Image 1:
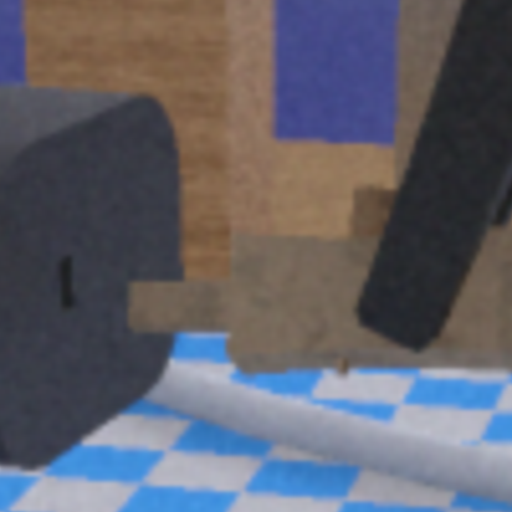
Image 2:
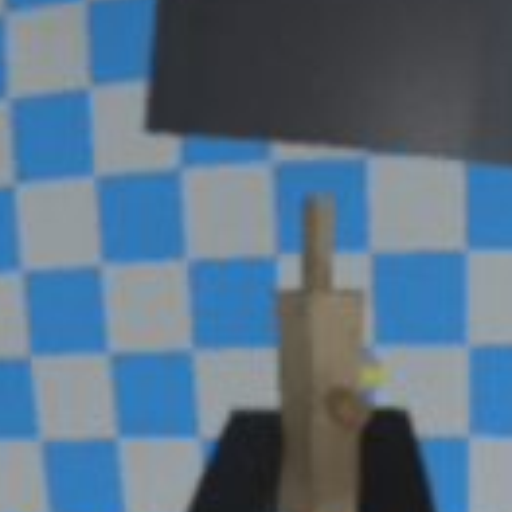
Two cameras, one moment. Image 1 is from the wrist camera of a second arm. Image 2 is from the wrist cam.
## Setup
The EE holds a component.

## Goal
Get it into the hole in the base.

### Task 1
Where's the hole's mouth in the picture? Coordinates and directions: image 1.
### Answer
[66, 284]
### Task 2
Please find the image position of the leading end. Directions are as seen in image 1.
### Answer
[132, 307]
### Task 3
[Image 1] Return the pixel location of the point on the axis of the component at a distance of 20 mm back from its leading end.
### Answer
[371, 303]
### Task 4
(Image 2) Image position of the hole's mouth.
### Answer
[299, 143]
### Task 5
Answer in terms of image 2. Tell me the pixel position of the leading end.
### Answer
[316, 197]
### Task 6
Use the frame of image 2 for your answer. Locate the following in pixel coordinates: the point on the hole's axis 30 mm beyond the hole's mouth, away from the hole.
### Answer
[273, 447]
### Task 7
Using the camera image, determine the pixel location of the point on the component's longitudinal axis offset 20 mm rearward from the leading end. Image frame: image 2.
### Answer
[318, 402]
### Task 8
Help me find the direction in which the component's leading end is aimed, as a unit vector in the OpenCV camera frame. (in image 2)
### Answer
[-0.01, -0.97, -0.24]
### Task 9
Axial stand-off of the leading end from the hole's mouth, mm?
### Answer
5.0 mm
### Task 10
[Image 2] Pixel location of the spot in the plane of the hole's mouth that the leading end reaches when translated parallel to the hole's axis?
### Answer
[320, 145]
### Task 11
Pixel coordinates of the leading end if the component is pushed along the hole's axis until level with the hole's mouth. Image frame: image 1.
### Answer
[76, 301]
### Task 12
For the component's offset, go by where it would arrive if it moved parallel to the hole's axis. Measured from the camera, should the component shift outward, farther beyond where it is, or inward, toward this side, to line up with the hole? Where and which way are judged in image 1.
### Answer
Inward
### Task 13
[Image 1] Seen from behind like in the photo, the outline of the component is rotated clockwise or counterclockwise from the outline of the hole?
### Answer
clockwise
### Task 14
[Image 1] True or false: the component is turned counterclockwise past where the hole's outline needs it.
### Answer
False
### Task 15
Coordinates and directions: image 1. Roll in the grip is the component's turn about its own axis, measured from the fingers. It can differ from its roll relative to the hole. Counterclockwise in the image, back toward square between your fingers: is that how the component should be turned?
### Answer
Yes
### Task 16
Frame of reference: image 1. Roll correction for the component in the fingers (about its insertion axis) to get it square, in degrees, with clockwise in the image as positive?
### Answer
-26.7°
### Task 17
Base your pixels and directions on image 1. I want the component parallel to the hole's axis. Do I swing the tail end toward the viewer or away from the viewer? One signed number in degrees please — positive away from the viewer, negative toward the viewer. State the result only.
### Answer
-5.0
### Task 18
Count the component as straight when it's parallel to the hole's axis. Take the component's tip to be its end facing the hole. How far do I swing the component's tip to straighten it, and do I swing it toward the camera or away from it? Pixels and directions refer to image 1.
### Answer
5.0°, away from the camera
